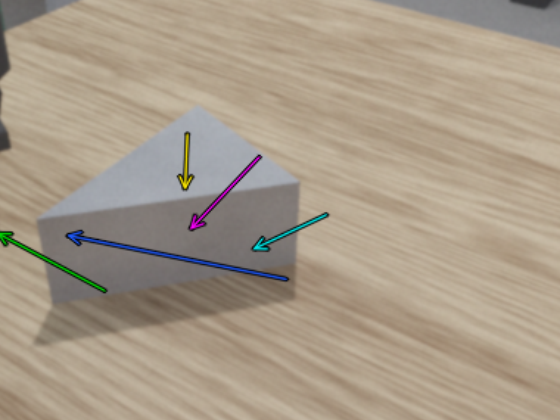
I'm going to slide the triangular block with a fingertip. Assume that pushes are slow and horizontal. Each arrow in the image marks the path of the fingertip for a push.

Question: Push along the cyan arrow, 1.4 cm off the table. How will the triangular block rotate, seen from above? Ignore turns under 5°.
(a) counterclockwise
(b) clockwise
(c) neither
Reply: b
